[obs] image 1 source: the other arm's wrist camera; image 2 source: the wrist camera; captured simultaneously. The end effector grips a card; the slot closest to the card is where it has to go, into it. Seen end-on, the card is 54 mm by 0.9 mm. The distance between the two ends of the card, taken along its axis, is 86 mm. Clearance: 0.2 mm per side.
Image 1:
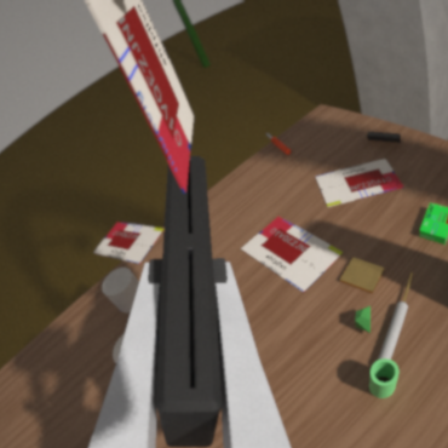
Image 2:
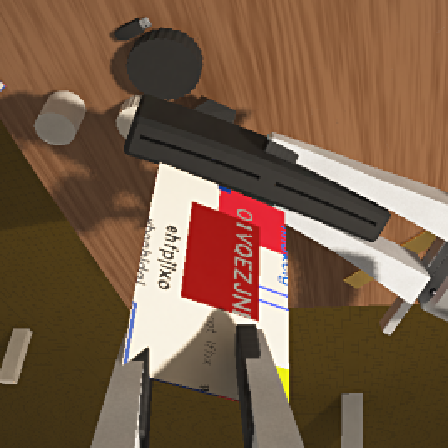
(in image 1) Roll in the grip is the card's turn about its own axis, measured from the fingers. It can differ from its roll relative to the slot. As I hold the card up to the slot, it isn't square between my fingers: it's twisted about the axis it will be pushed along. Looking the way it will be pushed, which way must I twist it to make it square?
Counterclockwise

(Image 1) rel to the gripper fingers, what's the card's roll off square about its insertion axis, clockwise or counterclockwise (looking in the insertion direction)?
clockwise

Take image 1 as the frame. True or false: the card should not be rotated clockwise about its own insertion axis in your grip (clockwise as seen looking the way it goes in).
True

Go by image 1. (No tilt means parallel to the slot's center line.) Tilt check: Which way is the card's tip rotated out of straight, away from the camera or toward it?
The tip is rotated 1.5° away from the camera.

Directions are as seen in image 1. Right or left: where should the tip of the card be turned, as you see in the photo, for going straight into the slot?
left

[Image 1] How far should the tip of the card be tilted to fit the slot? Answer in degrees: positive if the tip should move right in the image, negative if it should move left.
-20.2°

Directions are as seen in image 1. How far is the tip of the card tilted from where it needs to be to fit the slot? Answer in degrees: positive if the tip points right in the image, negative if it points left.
+20.2°

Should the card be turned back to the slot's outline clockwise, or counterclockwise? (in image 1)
counterclockwise

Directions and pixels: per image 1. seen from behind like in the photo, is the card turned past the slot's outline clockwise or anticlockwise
clockwise

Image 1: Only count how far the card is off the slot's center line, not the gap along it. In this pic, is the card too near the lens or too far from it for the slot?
Too near

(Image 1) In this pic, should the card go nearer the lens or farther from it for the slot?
Farther

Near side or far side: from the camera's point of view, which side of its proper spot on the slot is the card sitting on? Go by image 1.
Near side
